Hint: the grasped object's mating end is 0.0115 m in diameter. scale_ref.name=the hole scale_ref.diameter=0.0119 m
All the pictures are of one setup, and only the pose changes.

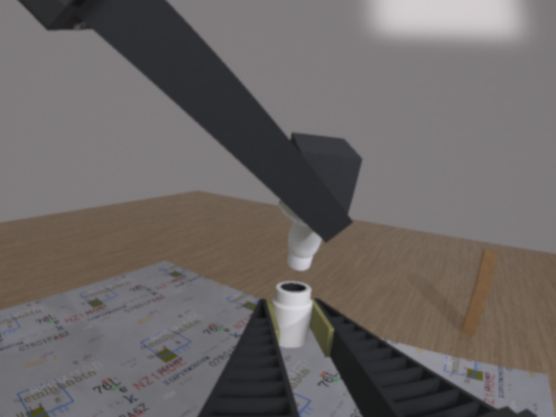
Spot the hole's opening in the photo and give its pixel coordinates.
(293, 287)

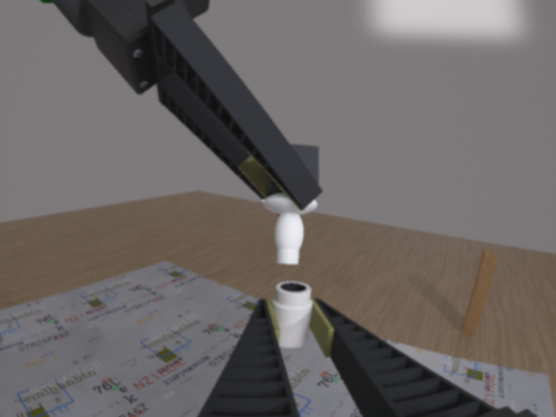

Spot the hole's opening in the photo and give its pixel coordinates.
(293, 287)

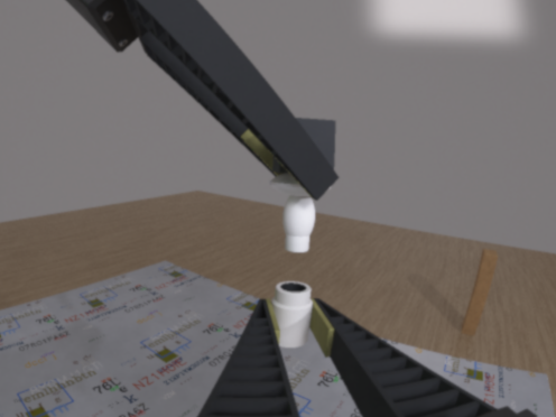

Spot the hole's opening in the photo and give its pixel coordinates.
(293, 287)

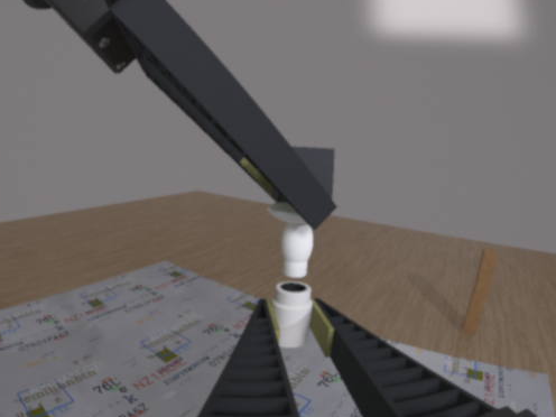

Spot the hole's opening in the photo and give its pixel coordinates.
(293, 287)

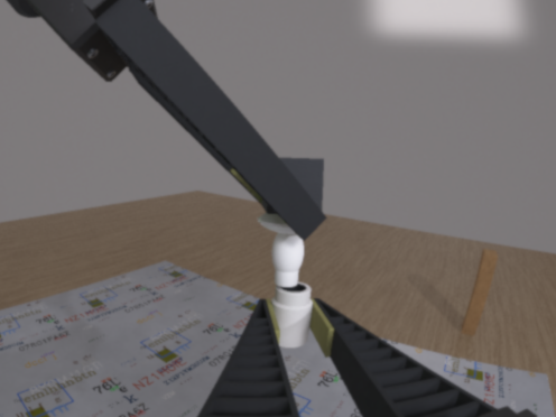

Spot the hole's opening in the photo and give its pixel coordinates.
(293, 287)

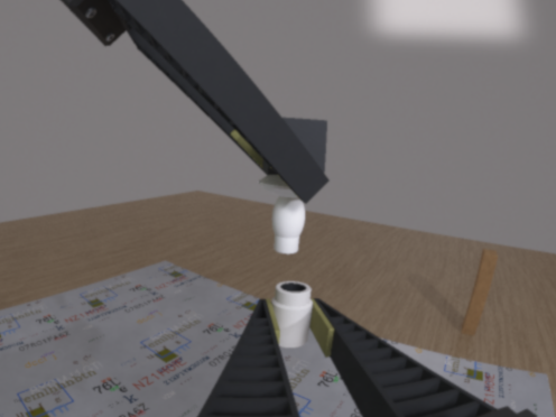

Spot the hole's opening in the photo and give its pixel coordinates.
(293, 287)

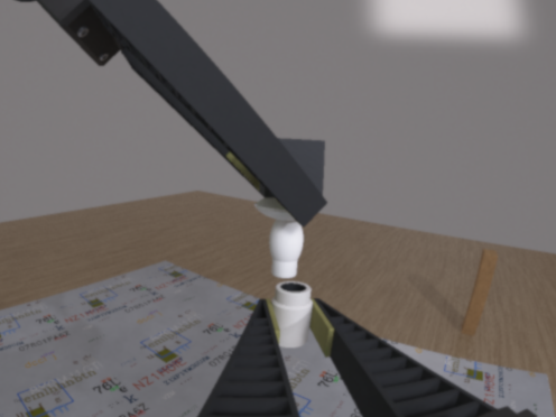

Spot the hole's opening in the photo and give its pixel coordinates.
(293, 287)

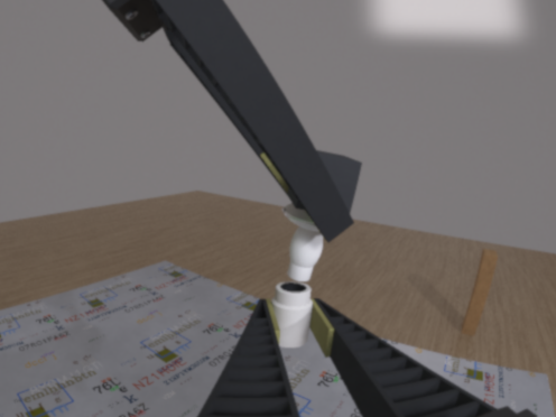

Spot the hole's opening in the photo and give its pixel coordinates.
(293, 287)
